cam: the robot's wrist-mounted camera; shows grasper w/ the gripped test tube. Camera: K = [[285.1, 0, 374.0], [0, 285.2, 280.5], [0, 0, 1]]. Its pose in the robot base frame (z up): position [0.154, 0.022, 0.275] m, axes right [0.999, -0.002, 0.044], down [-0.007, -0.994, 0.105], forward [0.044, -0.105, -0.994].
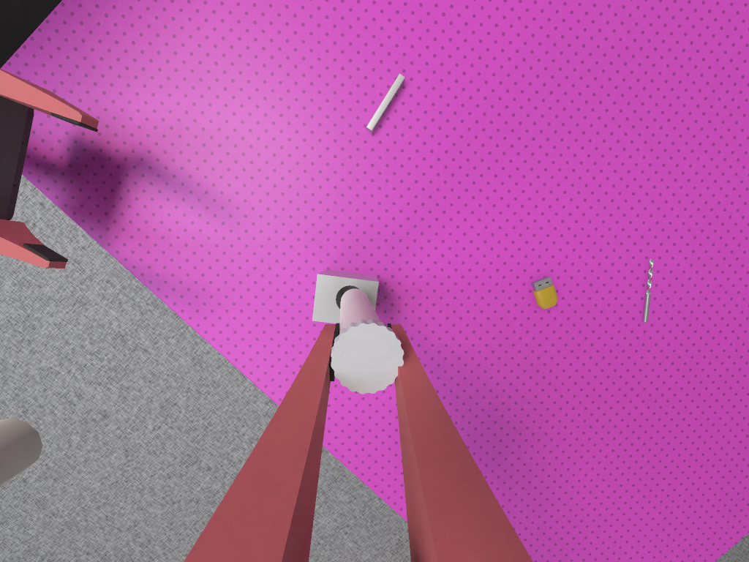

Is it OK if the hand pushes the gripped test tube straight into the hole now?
No. Tilt the gripped test tube's back end 4° left, pivoting on its tip. Shift the gripped test tube 4 mm left. Then guide it straight in.
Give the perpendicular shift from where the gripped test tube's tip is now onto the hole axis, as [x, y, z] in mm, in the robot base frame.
[-4.3, 0.2, 0.0]
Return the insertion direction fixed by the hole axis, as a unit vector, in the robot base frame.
[0.00, 0.00, -1.00]
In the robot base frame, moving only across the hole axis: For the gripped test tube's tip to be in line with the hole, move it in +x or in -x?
-x
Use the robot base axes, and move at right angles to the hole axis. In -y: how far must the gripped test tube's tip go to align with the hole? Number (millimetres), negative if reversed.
0
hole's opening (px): (349, 299)
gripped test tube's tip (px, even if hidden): (354, 302)
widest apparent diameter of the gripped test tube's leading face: 25 px
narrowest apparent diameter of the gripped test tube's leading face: 24 px
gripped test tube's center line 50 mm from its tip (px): (357, 315)
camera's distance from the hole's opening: 25.3 cm
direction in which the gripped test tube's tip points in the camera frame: [-0.11, -0.10, 0.99]
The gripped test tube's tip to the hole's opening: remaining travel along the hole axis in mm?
Hard to tell when looking along the axis: probably 0 to 26 mm. A side view would help.
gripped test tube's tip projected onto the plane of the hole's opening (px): (354, 299)
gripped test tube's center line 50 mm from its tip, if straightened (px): (352, 315)
